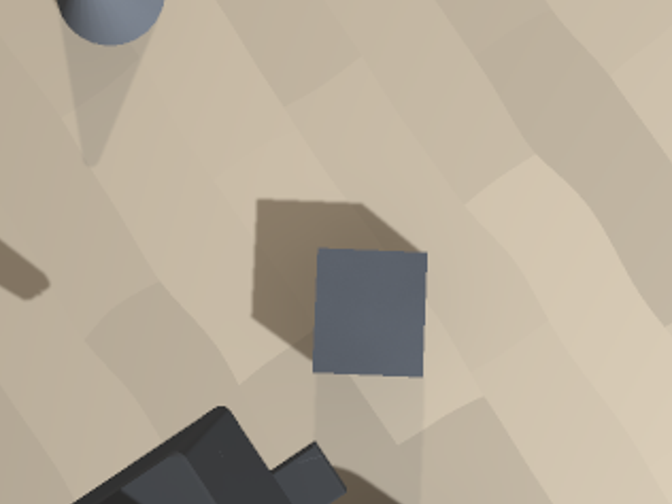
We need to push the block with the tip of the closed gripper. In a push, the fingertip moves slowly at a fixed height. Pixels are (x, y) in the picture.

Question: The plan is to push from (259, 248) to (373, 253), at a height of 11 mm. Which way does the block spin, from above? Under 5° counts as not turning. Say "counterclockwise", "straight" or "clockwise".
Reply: clockwise
